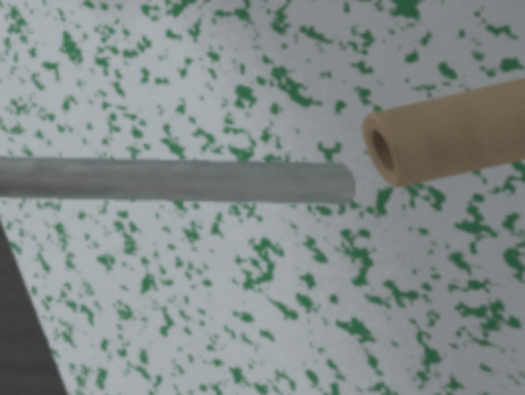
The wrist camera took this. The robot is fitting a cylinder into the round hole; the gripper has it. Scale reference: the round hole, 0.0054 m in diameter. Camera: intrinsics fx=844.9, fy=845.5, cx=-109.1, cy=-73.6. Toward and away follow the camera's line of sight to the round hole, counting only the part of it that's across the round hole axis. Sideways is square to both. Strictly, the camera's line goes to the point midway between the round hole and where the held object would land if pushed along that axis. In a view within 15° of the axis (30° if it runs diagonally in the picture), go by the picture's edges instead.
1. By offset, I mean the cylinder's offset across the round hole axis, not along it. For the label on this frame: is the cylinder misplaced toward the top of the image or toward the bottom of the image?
Bottom
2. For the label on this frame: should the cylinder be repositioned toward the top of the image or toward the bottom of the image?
Top
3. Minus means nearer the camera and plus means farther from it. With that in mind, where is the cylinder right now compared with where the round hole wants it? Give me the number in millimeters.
-2.3 mm
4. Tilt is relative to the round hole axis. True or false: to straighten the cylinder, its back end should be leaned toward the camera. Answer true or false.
false
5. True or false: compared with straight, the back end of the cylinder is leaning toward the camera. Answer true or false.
true
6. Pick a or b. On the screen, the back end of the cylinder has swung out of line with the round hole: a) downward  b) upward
b
